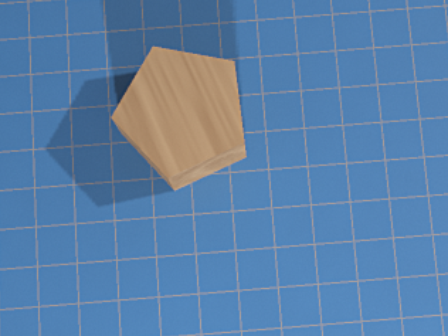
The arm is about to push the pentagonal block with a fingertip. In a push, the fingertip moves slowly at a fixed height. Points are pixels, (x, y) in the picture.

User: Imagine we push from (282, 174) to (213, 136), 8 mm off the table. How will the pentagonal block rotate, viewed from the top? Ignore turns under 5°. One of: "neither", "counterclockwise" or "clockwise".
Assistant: neither
